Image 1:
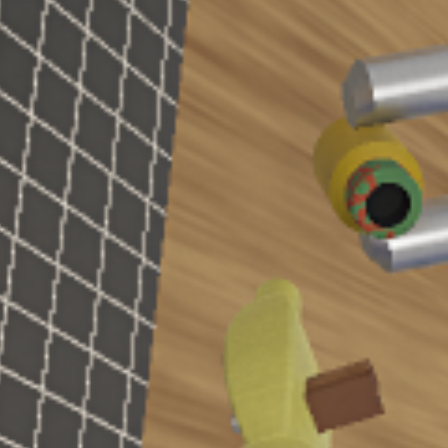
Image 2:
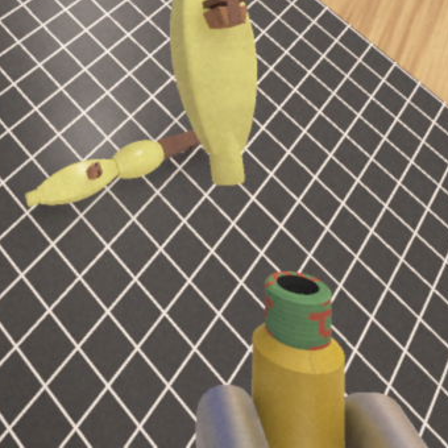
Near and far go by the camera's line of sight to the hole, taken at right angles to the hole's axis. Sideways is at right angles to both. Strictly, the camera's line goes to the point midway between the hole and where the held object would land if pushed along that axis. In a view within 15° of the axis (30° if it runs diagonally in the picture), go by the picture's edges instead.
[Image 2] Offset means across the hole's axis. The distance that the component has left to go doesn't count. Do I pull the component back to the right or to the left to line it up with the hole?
right
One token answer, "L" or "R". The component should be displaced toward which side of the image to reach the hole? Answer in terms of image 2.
R
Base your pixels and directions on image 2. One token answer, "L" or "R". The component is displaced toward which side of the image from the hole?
L
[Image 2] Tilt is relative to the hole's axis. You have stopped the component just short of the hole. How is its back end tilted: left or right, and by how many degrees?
Left, 9°
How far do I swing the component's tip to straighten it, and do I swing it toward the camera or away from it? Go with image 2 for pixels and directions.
6°, away from the camera
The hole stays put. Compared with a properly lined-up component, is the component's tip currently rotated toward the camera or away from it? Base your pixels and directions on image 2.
The tip is rotated 6° toward the camera.
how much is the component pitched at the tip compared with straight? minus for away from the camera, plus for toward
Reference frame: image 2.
+6°
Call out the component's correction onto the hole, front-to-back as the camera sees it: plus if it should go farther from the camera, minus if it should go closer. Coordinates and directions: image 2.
-12.5 mm
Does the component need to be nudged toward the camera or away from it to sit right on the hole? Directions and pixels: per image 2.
Toward it
